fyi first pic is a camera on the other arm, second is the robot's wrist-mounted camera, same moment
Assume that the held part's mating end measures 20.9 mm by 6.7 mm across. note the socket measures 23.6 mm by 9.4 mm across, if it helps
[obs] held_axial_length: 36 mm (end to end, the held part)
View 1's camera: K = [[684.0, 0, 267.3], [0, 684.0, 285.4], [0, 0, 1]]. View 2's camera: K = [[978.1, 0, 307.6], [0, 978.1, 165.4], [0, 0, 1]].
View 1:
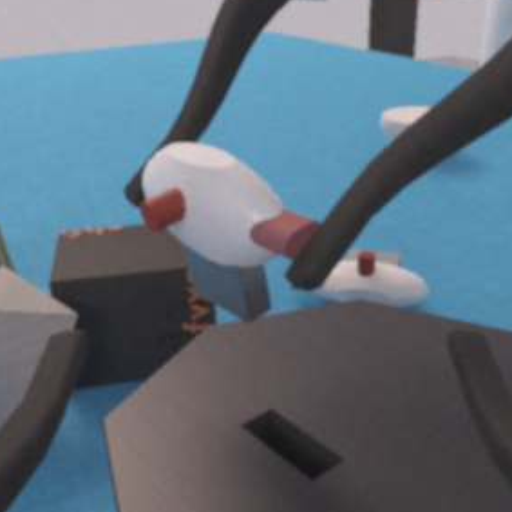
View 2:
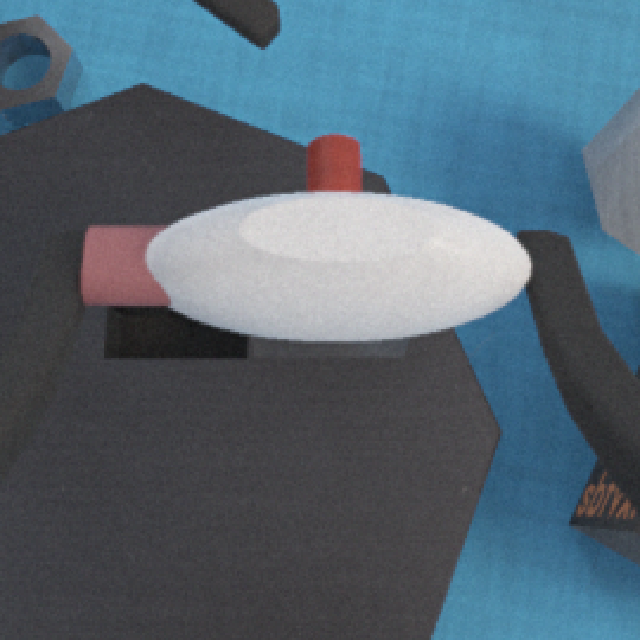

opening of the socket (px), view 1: [290, 442]
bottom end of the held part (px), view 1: [232, 301]
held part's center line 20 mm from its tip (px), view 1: [215, 225]
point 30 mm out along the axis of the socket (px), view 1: [289, 323]
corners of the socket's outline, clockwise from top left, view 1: [240, 425], [271, 408], [345, 460], [312, 481]
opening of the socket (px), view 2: [176, 330]
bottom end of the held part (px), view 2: [328, 334]
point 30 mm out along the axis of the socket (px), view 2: [148, 295]
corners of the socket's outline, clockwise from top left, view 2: [107, 302], [248, 302], [247, 359], [103, 359]
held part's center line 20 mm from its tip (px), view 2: [333, 283]
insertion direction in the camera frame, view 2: [0.00, 0.32, 0.95]
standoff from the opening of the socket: 23.4 mm
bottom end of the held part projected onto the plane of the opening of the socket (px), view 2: [325, 356]
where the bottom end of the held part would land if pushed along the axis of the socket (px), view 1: [236, 384]

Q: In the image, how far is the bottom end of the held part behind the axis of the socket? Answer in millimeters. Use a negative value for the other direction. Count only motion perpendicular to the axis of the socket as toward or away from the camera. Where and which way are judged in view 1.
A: 21.9

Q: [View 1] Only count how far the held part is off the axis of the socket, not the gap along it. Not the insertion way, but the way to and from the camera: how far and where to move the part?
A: 21.9 mm closer to the camera

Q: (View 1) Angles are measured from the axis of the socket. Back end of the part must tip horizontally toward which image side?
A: Right

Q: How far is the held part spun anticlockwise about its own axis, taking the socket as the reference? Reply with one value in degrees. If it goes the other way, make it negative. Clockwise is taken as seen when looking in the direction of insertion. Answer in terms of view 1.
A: 0

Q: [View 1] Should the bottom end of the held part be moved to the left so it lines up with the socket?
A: no

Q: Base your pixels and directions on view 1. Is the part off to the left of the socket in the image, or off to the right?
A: It's off to the left.

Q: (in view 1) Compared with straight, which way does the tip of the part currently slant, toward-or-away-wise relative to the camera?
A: Away from the camera

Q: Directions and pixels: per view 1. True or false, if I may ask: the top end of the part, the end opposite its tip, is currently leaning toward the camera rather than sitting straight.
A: True

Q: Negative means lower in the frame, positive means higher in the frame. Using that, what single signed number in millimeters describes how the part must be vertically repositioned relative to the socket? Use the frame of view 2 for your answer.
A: +4.3 mm

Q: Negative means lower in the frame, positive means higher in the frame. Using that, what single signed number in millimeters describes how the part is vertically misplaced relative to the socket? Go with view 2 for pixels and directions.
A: -4.3 mm

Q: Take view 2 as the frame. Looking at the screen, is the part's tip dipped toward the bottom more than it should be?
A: Yes

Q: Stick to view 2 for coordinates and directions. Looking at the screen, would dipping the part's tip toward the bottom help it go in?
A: No
